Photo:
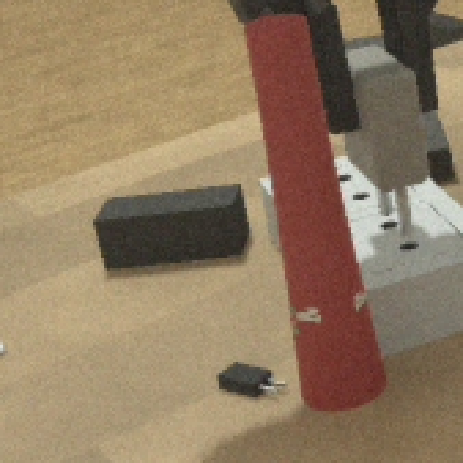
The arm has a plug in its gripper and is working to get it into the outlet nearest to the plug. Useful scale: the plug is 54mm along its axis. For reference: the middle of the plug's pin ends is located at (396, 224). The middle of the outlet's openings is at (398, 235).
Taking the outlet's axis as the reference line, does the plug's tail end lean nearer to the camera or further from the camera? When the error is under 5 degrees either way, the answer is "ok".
ok
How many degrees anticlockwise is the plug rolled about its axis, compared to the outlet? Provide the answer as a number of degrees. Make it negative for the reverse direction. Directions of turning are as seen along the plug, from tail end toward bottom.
0
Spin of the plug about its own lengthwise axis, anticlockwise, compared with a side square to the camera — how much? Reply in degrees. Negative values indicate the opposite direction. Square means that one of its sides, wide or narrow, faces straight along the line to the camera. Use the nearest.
16
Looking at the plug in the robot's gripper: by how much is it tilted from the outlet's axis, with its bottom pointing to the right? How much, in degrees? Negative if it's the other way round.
-1
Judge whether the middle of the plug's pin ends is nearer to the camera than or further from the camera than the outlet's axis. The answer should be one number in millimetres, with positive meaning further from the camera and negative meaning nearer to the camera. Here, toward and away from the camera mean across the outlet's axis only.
-0.4
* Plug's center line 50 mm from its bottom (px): (373, 73)
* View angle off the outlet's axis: 65 degrees
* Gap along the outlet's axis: 4.0 mm
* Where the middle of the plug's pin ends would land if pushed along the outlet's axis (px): (398, 236)
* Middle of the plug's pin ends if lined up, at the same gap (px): (396, 224)
